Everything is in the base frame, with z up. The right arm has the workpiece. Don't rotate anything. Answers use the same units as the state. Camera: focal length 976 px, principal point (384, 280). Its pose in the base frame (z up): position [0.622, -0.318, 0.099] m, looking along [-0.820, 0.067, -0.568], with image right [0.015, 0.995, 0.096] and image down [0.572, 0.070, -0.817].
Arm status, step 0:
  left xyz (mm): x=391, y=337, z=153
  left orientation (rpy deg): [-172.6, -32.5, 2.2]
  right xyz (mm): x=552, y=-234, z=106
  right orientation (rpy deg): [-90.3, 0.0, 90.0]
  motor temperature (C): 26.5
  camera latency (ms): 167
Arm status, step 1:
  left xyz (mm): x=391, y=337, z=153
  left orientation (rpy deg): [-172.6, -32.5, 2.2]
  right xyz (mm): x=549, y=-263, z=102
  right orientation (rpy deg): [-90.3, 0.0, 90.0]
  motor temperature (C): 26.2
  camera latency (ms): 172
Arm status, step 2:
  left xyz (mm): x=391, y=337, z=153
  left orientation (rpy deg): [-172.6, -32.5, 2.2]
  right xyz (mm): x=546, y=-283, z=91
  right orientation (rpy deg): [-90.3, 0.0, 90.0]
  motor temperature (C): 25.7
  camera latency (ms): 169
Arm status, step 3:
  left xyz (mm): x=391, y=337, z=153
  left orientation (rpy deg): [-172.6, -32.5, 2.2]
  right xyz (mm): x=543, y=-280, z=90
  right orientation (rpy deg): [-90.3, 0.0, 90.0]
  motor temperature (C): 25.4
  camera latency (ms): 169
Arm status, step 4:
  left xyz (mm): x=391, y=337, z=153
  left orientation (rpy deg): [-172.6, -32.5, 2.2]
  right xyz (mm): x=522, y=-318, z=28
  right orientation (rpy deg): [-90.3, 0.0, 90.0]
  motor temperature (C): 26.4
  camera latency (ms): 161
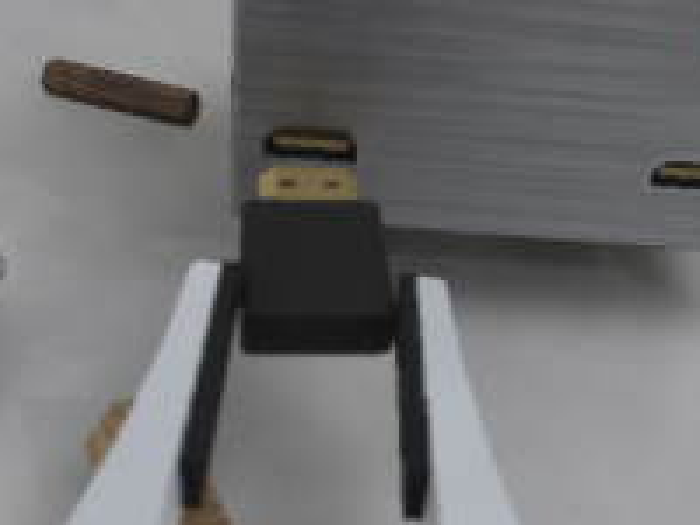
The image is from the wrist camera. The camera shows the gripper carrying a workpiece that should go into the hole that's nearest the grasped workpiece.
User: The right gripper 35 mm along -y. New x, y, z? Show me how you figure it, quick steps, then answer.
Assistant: Now at x=522, y=-318, z=28
Move by x=0, y=-35, z=0
x: 522 + 0 = 522
y: -318 - 35 = -353
z: 28 + 0 = 28
Final answer: x=522, y=-353, z=28
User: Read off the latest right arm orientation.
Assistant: [-90.3, 0.0, 90.0]
